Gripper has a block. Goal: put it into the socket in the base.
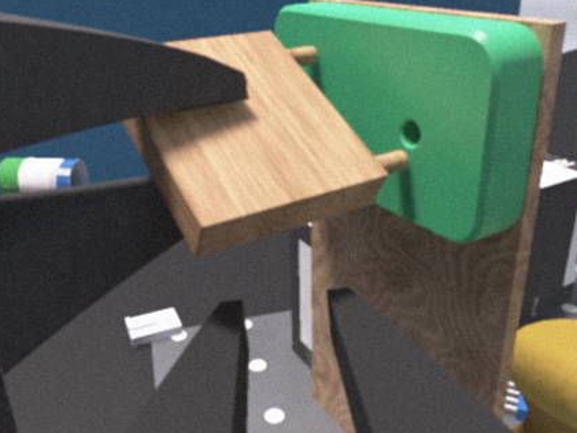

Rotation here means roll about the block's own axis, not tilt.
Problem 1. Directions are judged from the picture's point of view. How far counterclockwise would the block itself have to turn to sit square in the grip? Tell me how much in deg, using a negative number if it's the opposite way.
28
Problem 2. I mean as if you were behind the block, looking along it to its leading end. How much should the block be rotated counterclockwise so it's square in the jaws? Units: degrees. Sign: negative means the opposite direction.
28
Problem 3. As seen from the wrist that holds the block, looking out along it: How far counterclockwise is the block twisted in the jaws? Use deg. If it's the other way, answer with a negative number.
-28
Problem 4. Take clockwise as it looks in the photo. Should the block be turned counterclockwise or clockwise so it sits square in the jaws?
counterclockwise
